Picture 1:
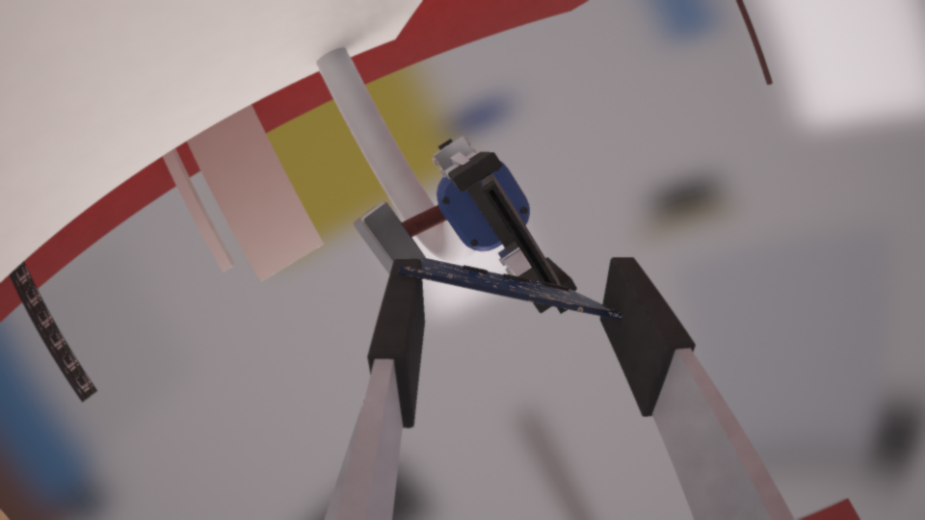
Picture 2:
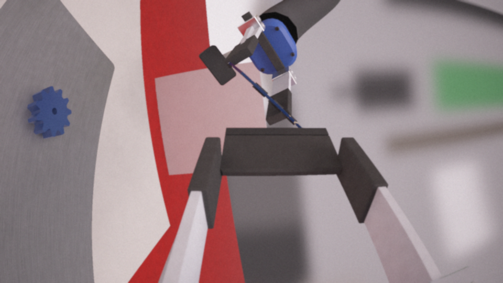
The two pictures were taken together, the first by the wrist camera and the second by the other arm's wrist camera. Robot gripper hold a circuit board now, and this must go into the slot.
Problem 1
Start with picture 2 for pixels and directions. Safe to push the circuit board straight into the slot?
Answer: No. Tilt the circuit board's back end 15° right and 8° toward the camera, pivoting on its leading end. Turn it 45° clockwise, as seen from its back end. Shift the circuit board 2.5 mm left and 14.2 mm away from the camera. Then push it straight in.
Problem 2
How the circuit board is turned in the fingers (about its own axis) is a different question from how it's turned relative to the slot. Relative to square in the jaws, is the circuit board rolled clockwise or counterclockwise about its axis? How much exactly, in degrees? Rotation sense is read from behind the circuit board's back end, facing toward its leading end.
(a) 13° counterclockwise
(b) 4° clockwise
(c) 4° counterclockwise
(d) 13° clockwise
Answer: d
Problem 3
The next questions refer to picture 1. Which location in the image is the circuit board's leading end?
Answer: (496, 275)
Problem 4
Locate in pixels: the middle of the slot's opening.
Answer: (529, 252)
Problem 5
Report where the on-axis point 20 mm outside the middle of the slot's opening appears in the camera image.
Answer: (536, 271)
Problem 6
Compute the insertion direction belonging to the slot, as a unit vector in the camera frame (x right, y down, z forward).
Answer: [0.03, -0.33, 0.94]
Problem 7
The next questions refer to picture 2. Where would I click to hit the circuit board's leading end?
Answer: (276, 105)
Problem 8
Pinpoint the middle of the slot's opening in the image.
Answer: (276, 130)
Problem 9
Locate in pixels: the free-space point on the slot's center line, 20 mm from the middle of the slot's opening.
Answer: (274, 113)
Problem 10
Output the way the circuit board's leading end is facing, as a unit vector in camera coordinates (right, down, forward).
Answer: [0.23, 0.43, -0.87]
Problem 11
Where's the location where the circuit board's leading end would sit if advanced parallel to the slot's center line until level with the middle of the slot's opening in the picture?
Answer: (277, 108)
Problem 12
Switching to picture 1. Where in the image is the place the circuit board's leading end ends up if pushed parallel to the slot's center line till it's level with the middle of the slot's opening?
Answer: (496, 271)
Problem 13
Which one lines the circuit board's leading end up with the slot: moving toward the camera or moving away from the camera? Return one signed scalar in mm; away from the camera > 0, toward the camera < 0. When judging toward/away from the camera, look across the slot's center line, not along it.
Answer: -4.2
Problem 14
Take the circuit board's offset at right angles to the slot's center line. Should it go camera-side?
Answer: Yes.
